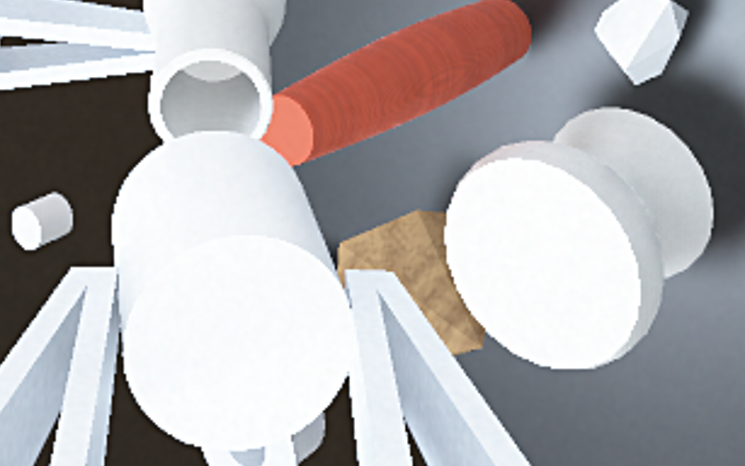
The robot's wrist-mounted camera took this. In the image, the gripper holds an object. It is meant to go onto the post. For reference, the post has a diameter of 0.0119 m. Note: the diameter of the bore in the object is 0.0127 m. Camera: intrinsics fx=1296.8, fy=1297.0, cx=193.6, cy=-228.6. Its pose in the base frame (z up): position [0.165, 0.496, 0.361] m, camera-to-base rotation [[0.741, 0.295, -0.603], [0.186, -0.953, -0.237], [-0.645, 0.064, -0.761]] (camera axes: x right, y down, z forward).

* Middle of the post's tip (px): (210, 106)
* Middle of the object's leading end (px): (210, 222)
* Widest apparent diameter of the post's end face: 124 px
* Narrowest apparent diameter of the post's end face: 112 px
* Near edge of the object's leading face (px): (212, 129)
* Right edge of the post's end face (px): (272, 109)
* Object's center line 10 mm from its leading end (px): (225, 283)
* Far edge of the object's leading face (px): (208, 312)
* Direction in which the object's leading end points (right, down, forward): [-0.11, -0.15, 0.98]
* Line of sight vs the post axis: 28 degrees
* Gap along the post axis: 12.4 mm
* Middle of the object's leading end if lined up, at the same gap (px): (208, 176)
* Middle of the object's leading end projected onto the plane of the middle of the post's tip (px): (212, 148)
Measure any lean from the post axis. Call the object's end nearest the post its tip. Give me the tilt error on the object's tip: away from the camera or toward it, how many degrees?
Away from the camera, 5°
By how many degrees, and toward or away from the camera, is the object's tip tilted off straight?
5 degrees, away from the camera.
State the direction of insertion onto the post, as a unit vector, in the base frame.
[-0.63, 0.00, -0.77]
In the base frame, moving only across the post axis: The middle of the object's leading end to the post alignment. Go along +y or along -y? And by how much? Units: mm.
4.3 mm +y
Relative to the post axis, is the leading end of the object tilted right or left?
Left
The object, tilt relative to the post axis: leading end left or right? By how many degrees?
8 degrees left
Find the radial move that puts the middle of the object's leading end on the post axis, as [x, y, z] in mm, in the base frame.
[-0.8, 4.3, 0.6]
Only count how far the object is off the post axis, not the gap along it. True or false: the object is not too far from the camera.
False
